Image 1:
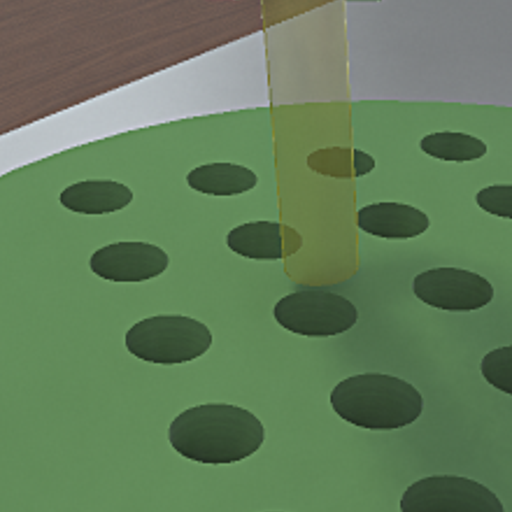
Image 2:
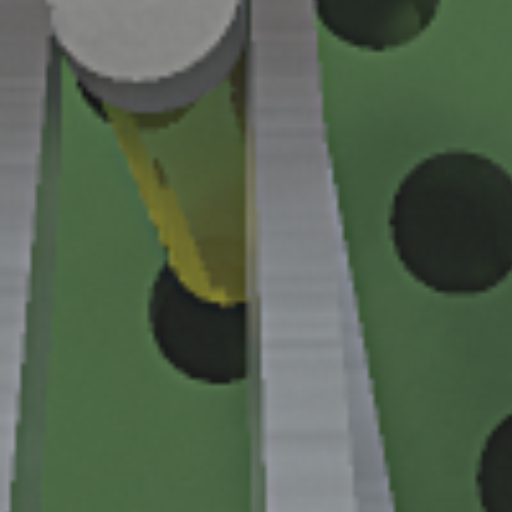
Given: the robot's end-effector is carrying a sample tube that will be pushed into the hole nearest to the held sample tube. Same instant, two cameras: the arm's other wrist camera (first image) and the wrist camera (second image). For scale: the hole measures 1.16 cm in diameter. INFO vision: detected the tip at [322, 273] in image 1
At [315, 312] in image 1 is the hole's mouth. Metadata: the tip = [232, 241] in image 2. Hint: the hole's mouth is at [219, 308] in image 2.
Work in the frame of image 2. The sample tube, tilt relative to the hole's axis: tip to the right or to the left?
Right

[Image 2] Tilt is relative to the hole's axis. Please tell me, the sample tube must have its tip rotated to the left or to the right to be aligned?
To the left.

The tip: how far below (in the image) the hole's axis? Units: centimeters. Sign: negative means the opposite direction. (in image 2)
-0.49

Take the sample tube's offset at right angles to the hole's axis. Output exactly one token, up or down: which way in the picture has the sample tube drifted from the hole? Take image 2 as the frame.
up

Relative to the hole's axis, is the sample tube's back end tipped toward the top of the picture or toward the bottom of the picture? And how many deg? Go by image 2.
Up, 10 deg
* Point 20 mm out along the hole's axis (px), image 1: [323, 180]
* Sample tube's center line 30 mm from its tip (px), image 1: [306, 52]
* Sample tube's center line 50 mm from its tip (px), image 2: [155, 20]
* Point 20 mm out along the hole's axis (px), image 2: [219, 286]
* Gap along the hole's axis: 0.34 cm
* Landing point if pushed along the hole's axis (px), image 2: [231, 245]
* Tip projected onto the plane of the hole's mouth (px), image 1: [320, 293]
